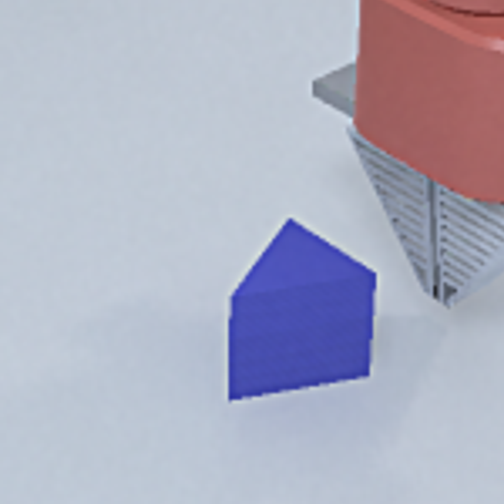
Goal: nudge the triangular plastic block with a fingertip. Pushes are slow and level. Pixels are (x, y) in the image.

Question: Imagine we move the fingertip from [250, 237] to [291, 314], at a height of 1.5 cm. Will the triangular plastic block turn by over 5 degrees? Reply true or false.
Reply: true
